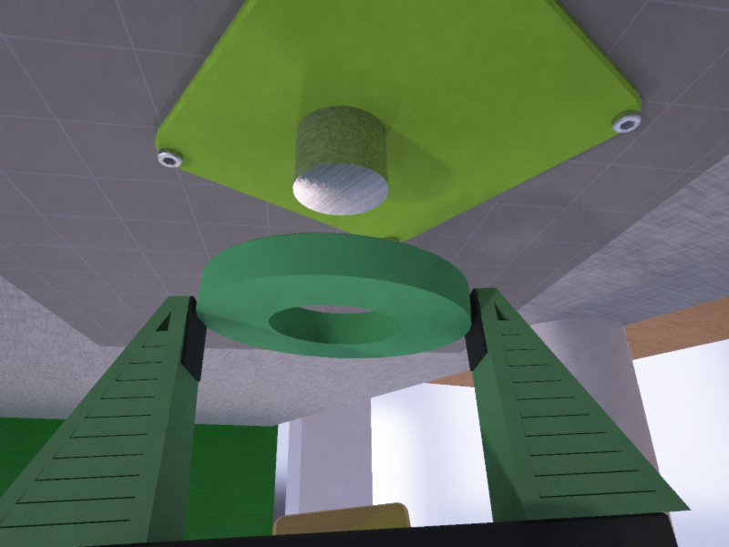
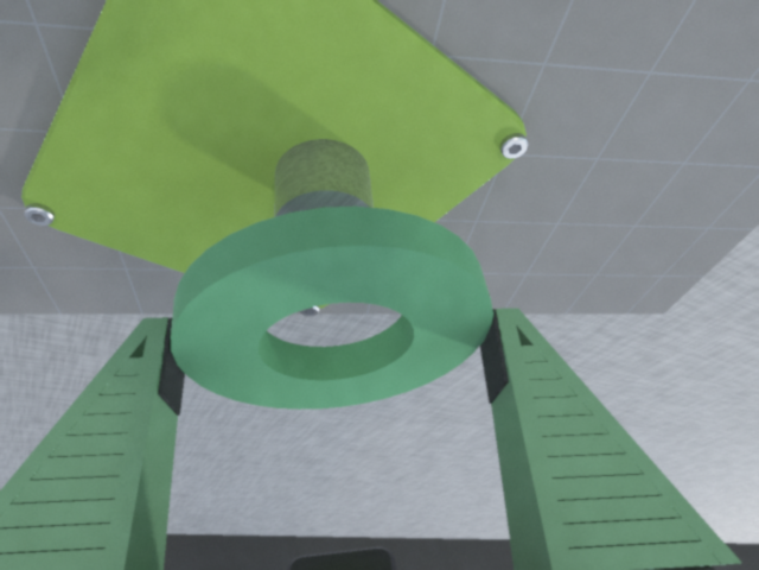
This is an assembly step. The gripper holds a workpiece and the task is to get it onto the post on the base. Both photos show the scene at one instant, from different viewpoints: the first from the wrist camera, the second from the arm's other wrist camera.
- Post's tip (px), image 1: (341, 191)
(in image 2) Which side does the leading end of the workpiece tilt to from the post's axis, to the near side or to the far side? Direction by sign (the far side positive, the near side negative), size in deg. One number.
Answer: 0
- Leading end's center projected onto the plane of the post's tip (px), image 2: (328, 215)
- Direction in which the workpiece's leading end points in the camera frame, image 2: [-0.13, -0.81, 0.57]
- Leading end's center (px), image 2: (333, 309)
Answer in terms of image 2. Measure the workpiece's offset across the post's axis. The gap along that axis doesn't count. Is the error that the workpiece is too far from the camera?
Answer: No
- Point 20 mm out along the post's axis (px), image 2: (328, 297)
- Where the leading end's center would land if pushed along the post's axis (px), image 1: (338, 199)
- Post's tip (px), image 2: (325, 226)
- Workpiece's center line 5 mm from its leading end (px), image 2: (335, 331)
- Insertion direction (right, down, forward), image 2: [-0.09, -0.82, 0.57]
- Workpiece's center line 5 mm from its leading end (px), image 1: (336, 313)
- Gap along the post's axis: 25 mm
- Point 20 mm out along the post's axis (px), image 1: (340, 265)
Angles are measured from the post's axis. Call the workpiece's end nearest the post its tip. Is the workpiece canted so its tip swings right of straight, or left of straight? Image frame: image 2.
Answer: Left
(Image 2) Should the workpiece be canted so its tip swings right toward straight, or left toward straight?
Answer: Right
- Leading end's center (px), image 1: (337, 293)
